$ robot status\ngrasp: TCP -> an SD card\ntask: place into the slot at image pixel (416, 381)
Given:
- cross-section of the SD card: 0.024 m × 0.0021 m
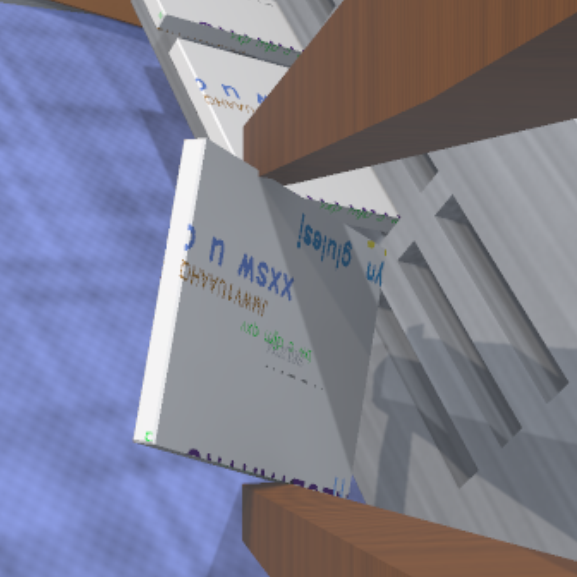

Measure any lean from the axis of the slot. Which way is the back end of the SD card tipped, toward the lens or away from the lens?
Toward the lens
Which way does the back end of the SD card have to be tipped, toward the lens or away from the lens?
Away from the lens
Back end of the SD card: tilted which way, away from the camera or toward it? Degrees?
Toward the camera, 21°
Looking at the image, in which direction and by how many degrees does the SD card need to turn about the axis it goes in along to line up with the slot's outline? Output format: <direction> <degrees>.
counterclockwise 41
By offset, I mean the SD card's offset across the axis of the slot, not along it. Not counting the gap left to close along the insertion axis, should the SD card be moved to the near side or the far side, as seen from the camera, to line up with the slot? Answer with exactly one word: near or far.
far
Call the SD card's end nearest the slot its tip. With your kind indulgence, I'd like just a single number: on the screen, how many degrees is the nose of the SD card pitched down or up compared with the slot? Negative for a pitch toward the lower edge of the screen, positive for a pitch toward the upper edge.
-8°
